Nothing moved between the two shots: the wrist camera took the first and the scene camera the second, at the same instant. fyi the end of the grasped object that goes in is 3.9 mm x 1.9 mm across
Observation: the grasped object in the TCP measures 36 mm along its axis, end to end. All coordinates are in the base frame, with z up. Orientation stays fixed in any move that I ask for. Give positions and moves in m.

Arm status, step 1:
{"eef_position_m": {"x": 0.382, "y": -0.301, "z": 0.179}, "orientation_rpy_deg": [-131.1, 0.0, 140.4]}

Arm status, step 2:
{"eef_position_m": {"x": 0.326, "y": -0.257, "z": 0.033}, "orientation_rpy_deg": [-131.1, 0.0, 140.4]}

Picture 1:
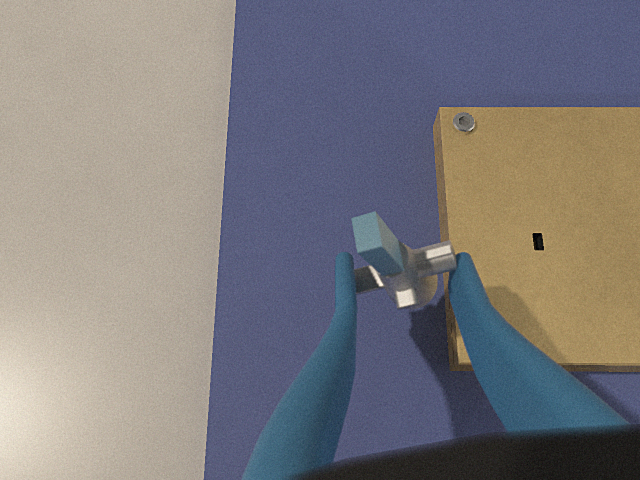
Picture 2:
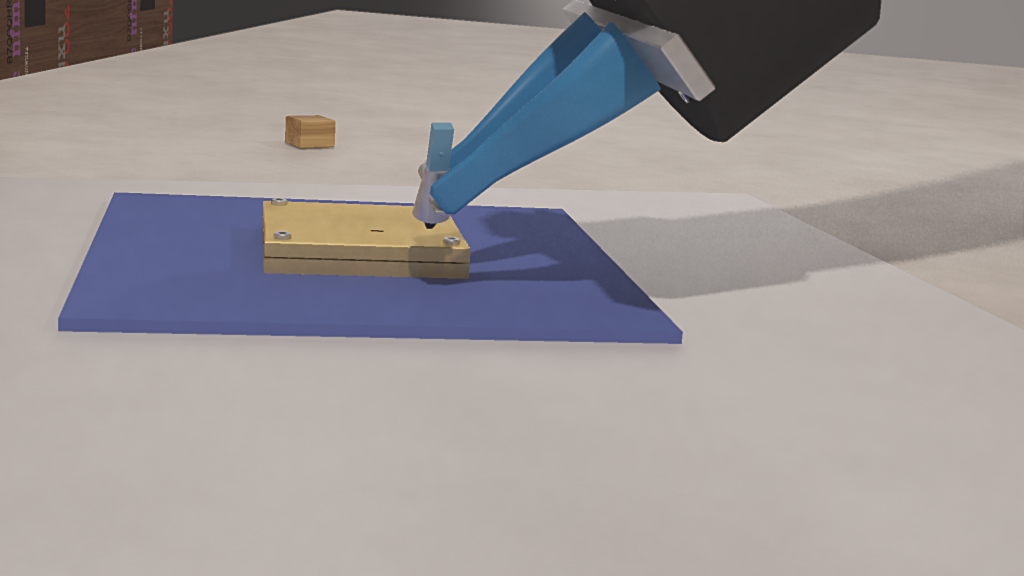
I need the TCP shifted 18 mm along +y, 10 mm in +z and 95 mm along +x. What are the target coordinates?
{"x": 0.421, "y": -0.239, "z": 0.043}
